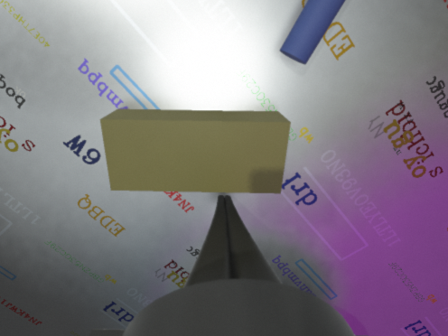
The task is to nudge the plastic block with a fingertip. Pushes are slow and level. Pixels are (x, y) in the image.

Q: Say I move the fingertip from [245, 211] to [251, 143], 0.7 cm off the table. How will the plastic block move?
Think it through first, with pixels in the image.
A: In the image, it goes mostly up.
The center of mass is at [196, 149].
The push's line passes right of the center of mass.
Pushing up, right of the center of mass, turns it counterclockwise.
Answer: It slides, and turns counterclockwise by about 30° (seen from above).
